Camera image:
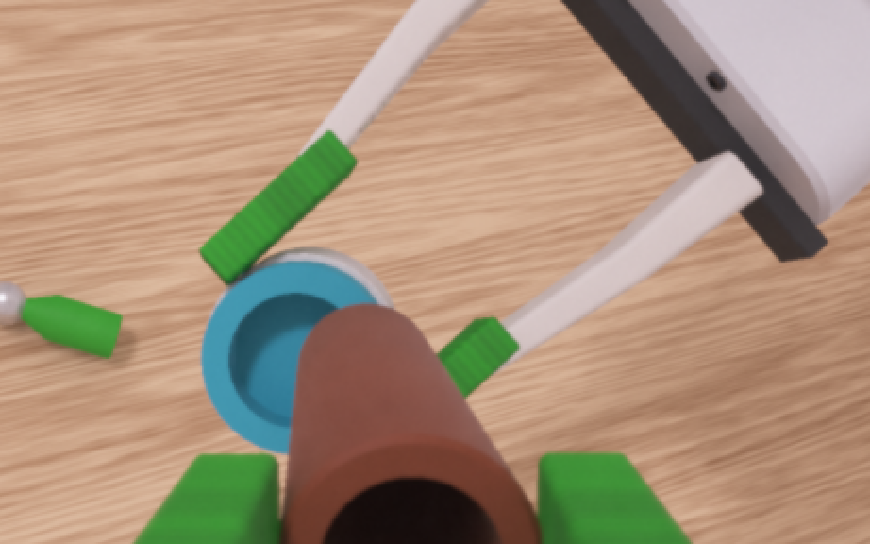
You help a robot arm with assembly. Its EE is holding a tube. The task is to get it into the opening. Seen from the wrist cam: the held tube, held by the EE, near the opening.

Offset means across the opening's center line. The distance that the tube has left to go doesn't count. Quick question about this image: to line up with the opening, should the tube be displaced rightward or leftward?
It should be displaced leftward.

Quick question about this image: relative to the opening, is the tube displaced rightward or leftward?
It's displaced rightward.

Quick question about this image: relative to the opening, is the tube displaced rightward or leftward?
It's displaced rightward.

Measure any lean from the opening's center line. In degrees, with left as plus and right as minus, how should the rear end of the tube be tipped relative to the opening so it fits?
+4°

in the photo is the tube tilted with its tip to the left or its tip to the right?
left

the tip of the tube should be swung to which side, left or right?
right
